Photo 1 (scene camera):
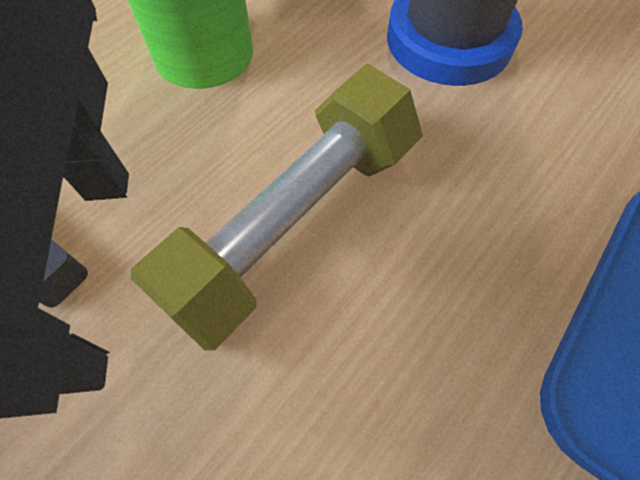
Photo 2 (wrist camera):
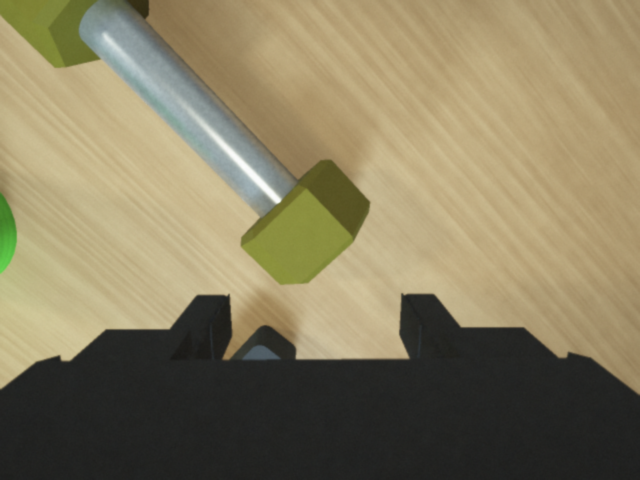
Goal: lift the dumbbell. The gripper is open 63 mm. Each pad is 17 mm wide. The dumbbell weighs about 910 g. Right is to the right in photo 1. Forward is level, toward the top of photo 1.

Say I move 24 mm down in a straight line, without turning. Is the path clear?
Yes
